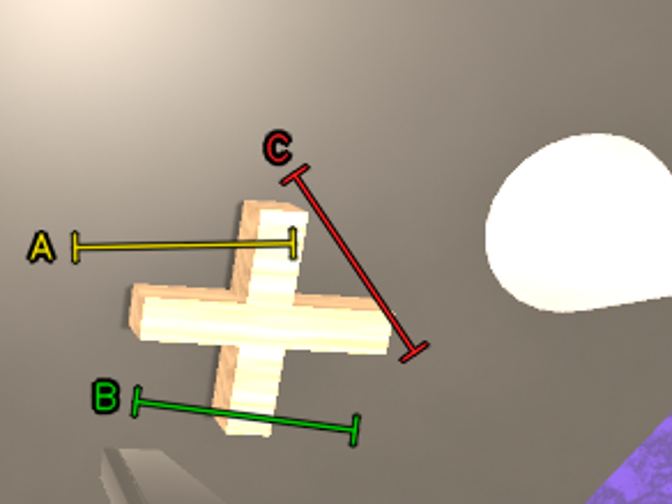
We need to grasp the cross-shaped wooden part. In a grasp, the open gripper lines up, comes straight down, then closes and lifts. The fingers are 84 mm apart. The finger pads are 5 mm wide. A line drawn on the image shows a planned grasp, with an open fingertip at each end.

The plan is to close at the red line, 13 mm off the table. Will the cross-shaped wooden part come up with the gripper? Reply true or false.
false
